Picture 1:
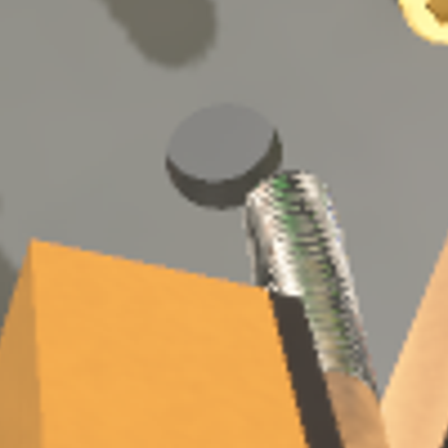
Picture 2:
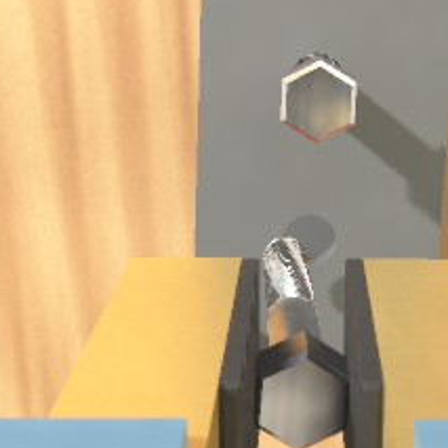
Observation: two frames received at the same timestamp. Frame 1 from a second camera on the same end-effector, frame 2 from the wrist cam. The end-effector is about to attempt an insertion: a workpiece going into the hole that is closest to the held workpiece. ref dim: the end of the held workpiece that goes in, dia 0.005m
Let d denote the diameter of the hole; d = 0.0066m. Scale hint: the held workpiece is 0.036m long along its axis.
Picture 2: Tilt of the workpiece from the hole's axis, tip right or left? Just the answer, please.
left
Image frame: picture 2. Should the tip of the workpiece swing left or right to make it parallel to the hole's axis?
right
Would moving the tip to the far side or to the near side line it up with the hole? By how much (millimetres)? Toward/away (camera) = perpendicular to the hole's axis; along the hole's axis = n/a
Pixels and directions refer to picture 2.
0.3 mm to the near side
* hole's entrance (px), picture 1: (224, 157)
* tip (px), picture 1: (289, 209)
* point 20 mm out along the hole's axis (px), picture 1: (276, 364)
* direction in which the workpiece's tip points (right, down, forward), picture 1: [-0.01, -0.27, 0.96]
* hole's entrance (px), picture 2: (309, 240)
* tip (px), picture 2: (284, 256)
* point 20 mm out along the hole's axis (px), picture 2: (310, 303)
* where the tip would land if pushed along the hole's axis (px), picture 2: (285, 242)
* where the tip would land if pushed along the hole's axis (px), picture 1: (276, 164)
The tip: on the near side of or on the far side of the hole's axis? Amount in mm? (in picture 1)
1.3 mm to the far side
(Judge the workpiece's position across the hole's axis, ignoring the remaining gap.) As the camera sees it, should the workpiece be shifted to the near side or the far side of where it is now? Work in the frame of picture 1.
the near side
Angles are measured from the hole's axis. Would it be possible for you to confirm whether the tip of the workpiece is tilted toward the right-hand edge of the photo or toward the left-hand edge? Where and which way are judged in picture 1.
It is tilted toward the right-hand edge.
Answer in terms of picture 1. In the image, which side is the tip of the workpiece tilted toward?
Right
